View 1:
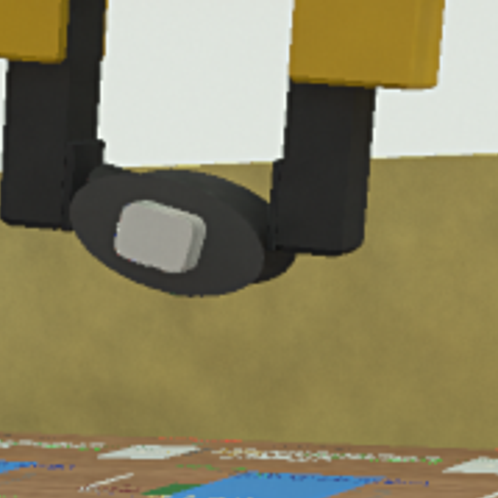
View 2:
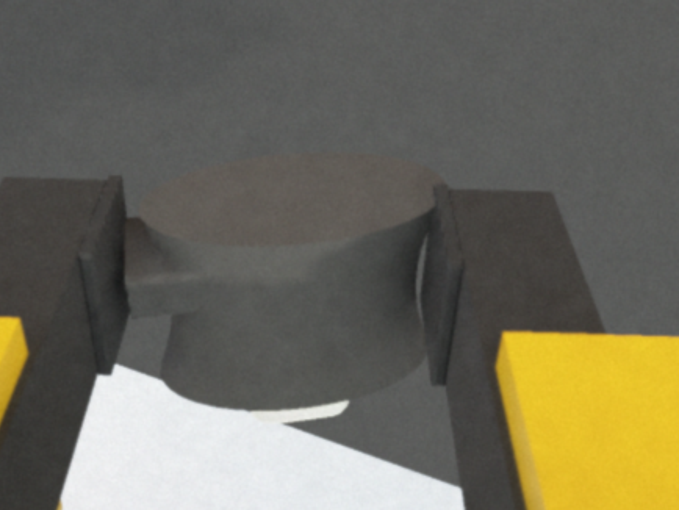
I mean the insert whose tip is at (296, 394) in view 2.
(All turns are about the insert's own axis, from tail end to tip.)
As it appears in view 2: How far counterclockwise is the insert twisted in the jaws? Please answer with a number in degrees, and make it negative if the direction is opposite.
12

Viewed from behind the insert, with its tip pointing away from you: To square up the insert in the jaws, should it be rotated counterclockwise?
no

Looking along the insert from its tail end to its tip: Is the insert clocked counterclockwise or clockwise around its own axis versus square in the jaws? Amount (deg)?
12° counterclockwise

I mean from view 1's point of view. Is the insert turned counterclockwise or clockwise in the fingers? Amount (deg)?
12° clockwise
